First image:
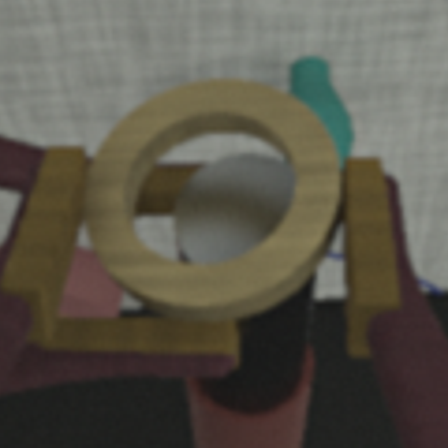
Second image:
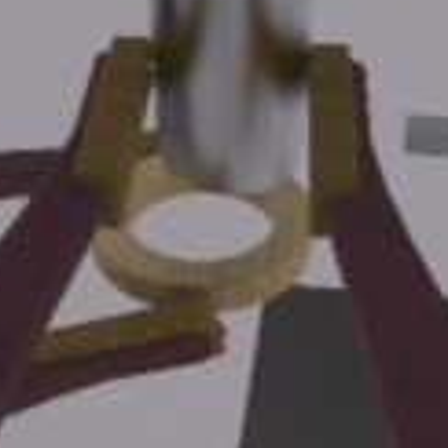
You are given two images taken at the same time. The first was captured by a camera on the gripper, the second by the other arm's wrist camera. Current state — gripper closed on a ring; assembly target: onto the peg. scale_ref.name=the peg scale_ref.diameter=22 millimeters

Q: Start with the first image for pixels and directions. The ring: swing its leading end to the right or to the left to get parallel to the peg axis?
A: left
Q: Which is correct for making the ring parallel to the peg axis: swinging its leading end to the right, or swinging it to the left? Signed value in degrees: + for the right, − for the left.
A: -9
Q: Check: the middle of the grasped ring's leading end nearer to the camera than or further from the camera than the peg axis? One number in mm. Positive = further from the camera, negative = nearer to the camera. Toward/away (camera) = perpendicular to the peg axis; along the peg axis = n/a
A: -4.1
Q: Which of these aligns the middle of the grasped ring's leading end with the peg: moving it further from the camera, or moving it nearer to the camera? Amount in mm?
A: further, 4.1 mm
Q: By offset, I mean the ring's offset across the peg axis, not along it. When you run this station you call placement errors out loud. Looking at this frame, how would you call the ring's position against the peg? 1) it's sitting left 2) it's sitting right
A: 1
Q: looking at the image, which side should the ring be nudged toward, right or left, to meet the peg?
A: right
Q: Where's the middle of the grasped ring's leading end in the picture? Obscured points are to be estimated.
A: (216, 204)
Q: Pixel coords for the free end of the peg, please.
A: (248, 217)
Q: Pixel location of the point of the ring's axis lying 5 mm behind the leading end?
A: (209, 186)
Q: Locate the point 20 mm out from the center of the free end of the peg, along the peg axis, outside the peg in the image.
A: (249, 143)
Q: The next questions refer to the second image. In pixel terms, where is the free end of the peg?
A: (231, 141)
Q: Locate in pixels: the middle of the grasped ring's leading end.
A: (201, 211)
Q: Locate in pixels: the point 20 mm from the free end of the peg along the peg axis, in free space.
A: (232, 229)
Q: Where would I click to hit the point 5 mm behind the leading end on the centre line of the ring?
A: (202, 236)
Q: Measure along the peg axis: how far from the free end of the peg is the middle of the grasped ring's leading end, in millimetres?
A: 11.2 mm
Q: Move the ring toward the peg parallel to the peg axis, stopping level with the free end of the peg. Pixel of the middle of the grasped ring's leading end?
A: (199, 160)
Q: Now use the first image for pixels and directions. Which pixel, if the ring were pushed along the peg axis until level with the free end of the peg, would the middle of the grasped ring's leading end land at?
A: (218, 242)
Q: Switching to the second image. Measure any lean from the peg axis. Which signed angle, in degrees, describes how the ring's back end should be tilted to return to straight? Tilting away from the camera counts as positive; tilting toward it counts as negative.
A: +9°
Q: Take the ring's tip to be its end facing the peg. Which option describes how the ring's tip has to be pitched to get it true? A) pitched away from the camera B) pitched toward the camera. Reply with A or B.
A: B
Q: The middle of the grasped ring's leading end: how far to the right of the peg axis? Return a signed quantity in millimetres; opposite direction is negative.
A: -4.8
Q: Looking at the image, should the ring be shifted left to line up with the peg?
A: No
